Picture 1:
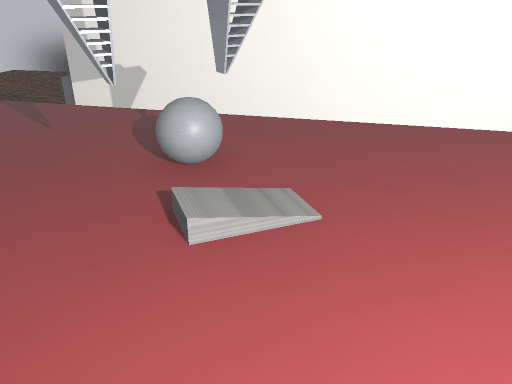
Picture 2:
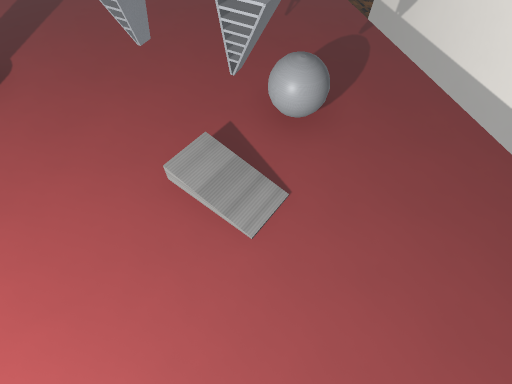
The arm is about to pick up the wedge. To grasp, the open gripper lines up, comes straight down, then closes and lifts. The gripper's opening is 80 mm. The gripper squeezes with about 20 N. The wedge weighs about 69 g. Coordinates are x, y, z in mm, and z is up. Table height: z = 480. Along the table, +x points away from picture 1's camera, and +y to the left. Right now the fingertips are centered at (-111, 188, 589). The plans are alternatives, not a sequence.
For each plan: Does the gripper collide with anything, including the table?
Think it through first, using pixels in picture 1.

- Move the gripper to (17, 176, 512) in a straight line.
Path of the gripper's tip: (170, 77) to (210, 131)
Height above the table: 109 mm to 32 mm
After 131 mm, a finger hits the ball at (166, 131).
Answer: Yes

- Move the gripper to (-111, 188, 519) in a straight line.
Path of the gripper's tip: (170, 77) to (178, 169)
Height above the table: 109 mm to 39 mm
Nothing is in the way.
Answer: No

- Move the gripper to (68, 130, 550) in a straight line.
Path of the gripper's tip: (170, 77) to (254, 86)
Height above the table: 109 mm to 70 mm
Nothing is in the way.
Answer: No
